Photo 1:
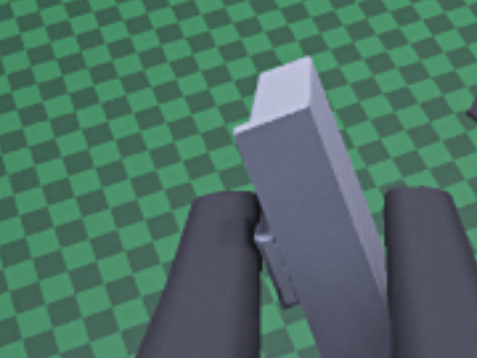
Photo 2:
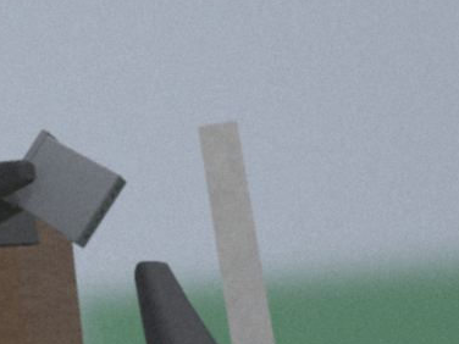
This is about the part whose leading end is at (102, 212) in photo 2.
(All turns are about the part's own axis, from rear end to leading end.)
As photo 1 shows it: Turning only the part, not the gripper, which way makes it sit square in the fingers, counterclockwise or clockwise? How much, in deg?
19° clockwise

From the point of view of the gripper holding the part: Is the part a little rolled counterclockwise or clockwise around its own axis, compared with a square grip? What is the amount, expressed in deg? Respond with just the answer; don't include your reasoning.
19° counterclockwise
